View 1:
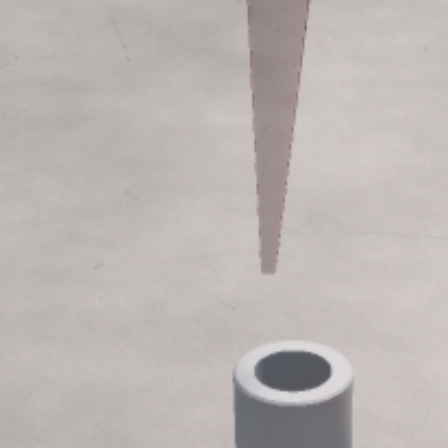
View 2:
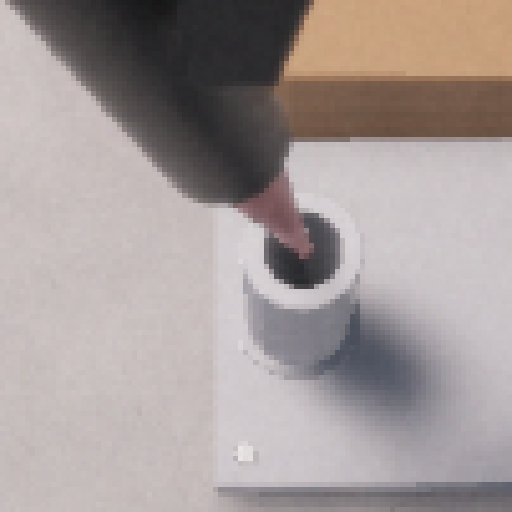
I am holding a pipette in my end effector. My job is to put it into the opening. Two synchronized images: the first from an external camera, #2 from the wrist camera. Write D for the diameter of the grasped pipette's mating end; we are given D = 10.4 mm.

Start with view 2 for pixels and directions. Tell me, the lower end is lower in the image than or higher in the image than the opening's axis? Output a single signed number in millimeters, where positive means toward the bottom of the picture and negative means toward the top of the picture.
+4
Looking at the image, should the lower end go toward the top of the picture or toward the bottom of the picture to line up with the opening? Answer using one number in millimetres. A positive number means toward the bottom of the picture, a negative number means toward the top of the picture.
-4
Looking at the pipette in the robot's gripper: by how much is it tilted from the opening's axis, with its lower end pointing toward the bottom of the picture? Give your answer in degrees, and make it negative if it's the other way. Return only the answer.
0
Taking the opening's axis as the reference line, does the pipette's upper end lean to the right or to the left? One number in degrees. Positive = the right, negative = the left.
-10
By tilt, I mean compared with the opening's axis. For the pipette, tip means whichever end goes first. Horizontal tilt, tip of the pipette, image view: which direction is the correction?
Left
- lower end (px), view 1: [268, 272]
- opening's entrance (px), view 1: [293, 370]
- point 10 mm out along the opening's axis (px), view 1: [292, 312]
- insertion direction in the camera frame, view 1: [-0.07, 0.83, 0.55]
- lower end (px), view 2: [303, 248]
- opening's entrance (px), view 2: [302, 249]
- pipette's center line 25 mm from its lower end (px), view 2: [270, 202]
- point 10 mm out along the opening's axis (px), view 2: [303, 233]
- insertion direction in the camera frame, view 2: [0.02, 0.31, 0.95]
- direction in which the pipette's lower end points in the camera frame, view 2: [0.20, 0.31, 0.93]
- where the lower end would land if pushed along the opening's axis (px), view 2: [301, 273]
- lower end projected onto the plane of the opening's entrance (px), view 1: [270, 367]
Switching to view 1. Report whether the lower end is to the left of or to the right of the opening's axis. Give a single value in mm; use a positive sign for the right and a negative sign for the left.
-3
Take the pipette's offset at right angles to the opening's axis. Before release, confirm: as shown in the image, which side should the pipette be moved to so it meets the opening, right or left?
Right
